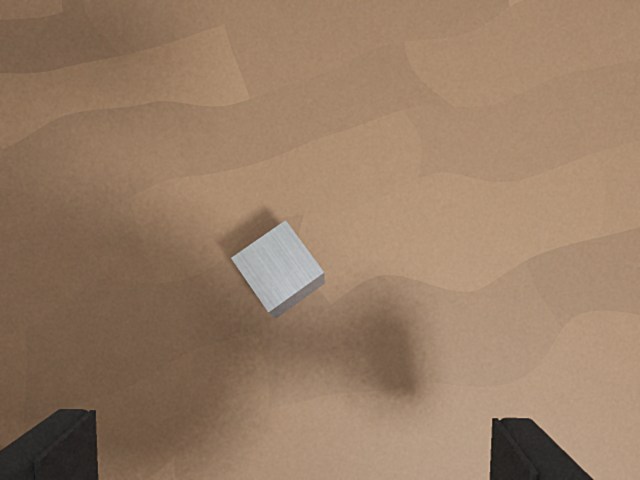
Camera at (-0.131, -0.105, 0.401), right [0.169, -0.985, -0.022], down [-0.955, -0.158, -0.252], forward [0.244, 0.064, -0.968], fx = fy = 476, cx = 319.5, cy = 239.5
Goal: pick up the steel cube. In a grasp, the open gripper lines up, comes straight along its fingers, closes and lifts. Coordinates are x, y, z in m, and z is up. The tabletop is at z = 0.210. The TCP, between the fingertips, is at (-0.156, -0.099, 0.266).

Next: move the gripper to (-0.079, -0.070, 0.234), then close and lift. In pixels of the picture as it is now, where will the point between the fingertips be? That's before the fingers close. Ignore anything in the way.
(259, 203)

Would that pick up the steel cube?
No

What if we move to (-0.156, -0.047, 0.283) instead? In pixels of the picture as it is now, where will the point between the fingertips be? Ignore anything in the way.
(66, 429)

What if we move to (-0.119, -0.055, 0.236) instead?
(192, 302)

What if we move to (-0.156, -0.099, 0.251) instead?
(295, 447)

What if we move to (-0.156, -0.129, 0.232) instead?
(389, 453)

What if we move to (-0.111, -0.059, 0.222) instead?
(219, 287)

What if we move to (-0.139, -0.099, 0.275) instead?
(301, 390)

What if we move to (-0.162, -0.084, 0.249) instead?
(243, 456)
